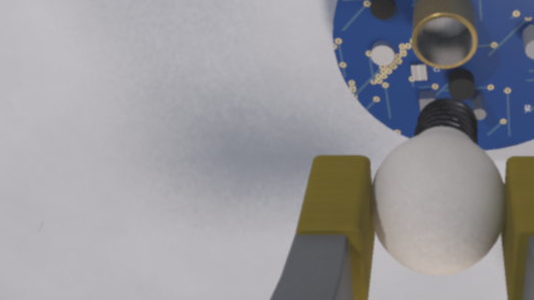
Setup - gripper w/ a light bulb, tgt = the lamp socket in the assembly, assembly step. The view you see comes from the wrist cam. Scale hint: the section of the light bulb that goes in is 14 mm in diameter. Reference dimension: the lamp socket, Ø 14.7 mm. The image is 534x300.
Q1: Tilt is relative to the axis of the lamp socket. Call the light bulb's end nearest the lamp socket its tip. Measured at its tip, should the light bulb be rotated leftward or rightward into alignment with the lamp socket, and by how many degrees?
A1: Leftward, 3.8°

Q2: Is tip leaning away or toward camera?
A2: away

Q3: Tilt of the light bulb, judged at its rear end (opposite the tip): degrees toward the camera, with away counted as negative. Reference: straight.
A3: 10.7°

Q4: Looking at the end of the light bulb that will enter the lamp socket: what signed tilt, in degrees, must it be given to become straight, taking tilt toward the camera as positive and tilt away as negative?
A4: 10.7°

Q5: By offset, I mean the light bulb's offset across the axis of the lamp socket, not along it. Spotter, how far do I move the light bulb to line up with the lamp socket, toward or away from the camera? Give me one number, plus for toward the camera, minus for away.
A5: +3.8 mm

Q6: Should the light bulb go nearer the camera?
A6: Yes

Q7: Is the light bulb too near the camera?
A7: No
